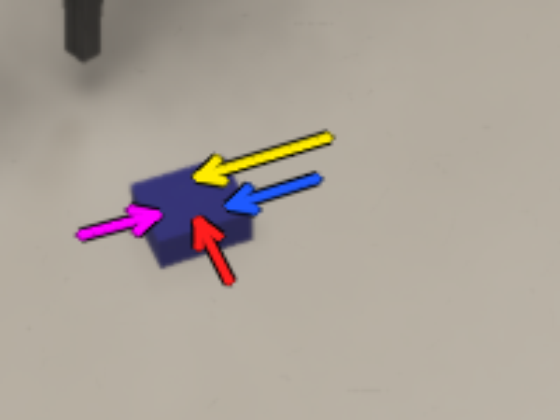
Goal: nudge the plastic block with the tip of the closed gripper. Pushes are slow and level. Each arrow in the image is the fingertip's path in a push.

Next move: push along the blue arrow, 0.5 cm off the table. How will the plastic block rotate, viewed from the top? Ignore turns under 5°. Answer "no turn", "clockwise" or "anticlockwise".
no turn
